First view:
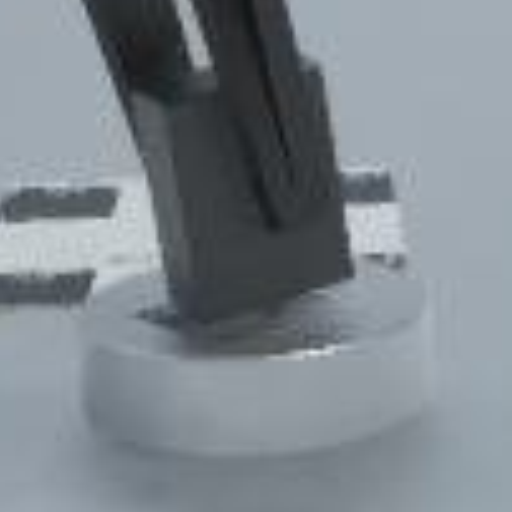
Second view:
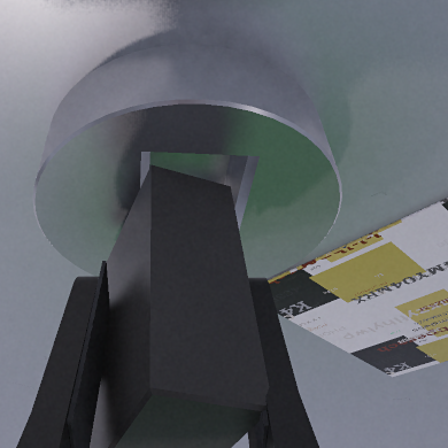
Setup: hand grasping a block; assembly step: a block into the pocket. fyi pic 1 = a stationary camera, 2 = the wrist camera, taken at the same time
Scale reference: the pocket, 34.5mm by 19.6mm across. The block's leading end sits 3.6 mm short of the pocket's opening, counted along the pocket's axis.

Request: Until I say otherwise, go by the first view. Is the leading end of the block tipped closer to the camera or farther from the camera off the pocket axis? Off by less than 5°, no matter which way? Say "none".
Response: none
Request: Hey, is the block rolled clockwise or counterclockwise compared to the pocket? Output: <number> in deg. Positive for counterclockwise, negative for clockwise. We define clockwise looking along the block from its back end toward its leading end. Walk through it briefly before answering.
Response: Across its leading end, its midline runs from x=188, y=314 to x=334, y=268
Matched to the pocket, that would run from x=200, y=320 to x=321, y=263
So it's rolled about 17° clockwise
Answer: -17
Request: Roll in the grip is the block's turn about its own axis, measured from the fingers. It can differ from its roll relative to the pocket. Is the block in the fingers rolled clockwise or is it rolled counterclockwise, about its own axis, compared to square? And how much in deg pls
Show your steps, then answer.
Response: Across its leading end, its midline runs from x=188, y=314 to x=334, y=268
Square in the fingers, that would run from x=204, y=321 to x=317, y=262
So it's rolled about 21° clockwise
Answer: 21° clockwise
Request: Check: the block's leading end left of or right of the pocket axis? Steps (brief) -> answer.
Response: Leading end at x=262, y=291, pocket at x=242, y=303
Gap along the axis ≈ 3.6 mm
Pushed straight in, it lands at x=263, y=309
Its miss has a component of 21.1 px right
Scale that way ≈ 5.23 px/mm
Offset = 21.1 / 5.23 = 4.0 mm
Answer: Right
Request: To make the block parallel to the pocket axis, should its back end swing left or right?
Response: Right
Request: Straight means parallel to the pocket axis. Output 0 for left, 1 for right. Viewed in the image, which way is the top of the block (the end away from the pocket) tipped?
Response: 0
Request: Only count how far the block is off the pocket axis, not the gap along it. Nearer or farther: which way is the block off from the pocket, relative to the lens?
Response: Nearer
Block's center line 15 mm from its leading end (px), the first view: x=249, y=217
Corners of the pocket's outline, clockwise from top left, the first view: x=139, y=314, x=276, y=273, x=342, y=292, x=204, y=335
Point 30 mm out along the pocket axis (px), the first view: x=233, y=151
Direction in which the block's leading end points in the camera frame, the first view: [0.15, 0.95, 0.28]
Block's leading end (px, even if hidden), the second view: x=163, y=226
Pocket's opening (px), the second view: x=191, y=214
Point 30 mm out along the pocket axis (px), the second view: x=197, y=351
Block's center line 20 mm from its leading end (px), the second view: x=165, y=308
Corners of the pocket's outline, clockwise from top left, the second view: x=150, y=158, x=249, y=162, x=224, y=258, x=145, y=255
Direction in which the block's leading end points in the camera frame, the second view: [-0.03, -0.59, 0.81]
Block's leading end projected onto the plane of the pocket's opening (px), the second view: x=163, y=213
